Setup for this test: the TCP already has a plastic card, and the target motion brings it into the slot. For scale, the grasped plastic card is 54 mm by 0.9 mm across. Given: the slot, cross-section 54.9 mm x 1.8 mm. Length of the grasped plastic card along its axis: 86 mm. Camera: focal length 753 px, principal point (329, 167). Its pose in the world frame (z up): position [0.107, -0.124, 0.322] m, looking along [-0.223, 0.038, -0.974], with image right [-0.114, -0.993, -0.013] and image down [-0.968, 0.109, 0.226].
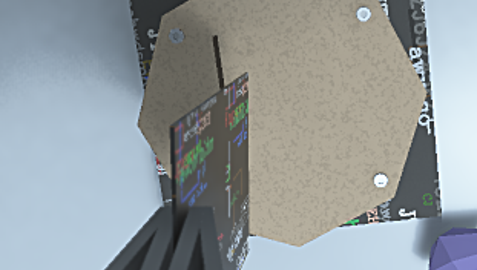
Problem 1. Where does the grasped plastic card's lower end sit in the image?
(247, 163)

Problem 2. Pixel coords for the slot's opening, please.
(226, 116)

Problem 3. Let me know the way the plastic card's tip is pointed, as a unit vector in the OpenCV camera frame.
[0.05, -0.23, 0.97]

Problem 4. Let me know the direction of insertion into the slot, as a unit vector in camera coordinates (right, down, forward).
[0.01, -0.23, 0.97]

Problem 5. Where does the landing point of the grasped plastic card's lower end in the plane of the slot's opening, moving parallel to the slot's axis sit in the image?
(260, 140)

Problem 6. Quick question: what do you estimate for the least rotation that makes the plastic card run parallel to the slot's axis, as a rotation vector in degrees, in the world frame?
[2, 0, 0]

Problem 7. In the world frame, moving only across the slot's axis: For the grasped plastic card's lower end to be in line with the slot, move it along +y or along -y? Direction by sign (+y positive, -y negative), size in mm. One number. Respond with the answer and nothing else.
10.3

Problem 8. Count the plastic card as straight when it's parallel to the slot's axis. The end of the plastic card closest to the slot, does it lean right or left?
It leans right.

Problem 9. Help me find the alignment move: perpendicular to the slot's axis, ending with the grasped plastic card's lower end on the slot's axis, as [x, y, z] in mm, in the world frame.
[9.4, 10.3, 0.0]

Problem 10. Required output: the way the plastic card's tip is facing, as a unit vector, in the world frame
[0.00, -0.04, -1.00]

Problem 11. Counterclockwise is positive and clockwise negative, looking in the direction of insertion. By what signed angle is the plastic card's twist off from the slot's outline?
-8°

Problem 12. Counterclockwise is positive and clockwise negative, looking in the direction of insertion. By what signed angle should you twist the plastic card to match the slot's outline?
+8°

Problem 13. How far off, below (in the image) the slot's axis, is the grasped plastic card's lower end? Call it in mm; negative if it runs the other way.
8.1
